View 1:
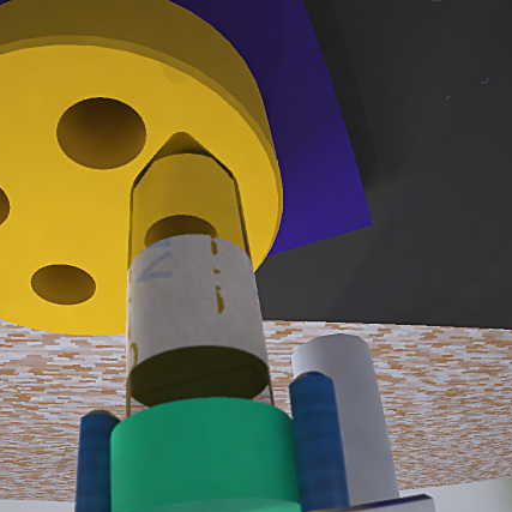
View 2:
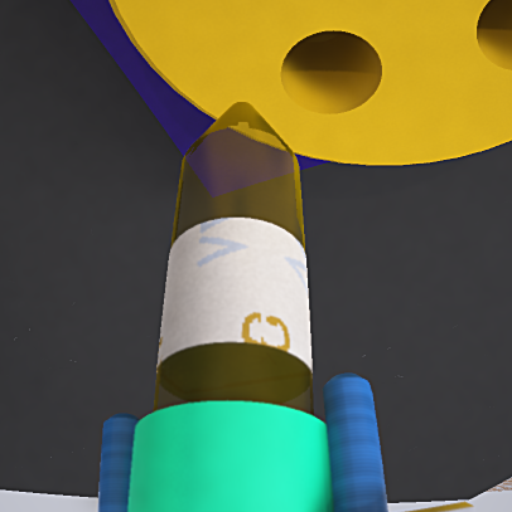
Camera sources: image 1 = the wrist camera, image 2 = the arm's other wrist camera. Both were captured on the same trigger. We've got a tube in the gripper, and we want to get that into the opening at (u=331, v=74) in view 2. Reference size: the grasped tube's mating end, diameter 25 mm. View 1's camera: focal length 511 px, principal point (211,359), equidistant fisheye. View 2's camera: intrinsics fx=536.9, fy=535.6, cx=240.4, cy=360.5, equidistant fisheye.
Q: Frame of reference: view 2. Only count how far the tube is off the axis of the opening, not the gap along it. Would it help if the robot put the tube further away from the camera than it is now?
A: No
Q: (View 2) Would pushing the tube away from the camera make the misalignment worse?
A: Yes
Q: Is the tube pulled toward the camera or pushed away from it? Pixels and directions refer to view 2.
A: pushed
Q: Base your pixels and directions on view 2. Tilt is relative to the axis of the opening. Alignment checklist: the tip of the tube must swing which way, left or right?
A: left
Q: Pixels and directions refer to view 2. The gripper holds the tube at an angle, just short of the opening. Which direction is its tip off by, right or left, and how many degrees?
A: Right, 1.5 degrees
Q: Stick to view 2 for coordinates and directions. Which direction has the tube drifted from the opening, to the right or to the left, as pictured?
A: It has drifted to the left.
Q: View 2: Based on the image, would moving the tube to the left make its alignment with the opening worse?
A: Yes
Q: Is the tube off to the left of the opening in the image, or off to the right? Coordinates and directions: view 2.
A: It's off to the left.
